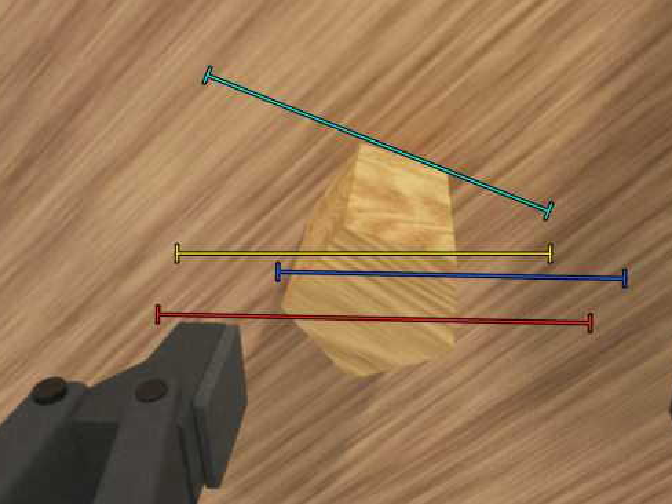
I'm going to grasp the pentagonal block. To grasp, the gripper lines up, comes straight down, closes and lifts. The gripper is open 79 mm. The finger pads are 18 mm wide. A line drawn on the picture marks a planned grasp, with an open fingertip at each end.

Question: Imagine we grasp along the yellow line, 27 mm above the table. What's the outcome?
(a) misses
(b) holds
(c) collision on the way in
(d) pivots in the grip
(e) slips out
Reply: b
